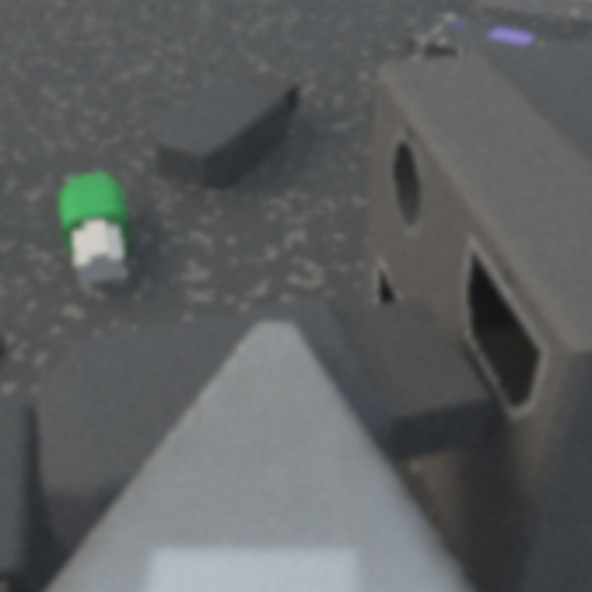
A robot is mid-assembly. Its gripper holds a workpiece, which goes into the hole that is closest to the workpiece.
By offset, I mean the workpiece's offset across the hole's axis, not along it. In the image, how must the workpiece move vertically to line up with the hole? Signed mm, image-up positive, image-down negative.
+4.8 mm

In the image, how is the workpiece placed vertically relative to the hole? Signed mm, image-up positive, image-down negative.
-4.8 mm

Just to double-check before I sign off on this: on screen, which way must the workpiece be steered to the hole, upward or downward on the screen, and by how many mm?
Upward, 4.8 mm

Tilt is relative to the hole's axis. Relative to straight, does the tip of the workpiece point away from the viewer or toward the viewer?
away

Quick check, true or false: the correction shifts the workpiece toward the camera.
True

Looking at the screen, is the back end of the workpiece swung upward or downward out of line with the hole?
downward

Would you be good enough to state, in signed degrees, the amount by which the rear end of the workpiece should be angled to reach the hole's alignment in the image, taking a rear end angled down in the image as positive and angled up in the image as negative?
-3°

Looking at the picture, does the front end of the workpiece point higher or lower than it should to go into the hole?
higher
